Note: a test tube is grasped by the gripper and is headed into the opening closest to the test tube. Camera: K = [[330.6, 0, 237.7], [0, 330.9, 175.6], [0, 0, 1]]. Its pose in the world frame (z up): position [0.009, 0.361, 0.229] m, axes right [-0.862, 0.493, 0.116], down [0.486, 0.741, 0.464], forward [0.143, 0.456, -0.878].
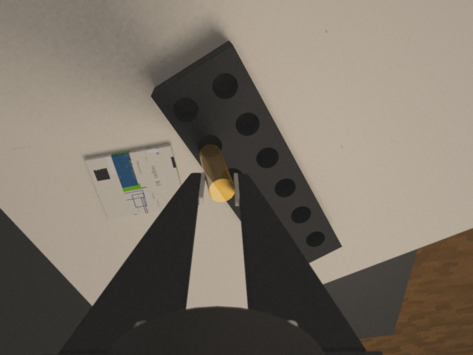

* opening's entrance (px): [210, 146]
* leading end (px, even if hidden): [210, 153]
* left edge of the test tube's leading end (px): [200, 155]
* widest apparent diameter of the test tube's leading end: 19 px
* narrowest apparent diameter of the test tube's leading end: 18 px
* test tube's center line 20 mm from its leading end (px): [214, 167]
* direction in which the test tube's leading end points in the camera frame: [-0.20, -0.46, 0.86]
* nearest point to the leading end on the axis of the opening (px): [210, 149]
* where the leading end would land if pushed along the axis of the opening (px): [209, 150]
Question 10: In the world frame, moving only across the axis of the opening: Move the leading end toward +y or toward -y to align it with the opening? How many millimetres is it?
3 mm -y
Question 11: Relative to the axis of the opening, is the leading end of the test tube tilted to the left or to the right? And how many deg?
5 degrees left
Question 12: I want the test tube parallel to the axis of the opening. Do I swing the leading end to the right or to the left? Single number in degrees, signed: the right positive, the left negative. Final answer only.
+5
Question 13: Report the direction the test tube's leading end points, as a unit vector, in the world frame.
[0.08, -0.05, -1.00]
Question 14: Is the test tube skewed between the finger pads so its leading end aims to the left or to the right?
left
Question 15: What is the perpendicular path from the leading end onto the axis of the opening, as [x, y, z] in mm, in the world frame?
[-2.1, -2.6, 0.0]
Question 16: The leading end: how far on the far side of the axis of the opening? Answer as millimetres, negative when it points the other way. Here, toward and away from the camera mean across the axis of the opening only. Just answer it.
+3
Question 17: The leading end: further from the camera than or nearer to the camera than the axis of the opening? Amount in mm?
3 mm further
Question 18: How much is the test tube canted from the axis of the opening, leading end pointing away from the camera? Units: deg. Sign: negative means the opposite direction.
-1
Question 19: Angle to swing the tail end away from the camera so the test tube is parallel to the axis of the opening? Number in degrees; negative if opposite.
-1
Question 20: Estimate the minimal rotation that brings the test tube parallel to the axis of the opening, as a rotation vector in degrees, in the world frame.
[3, 4, 0]
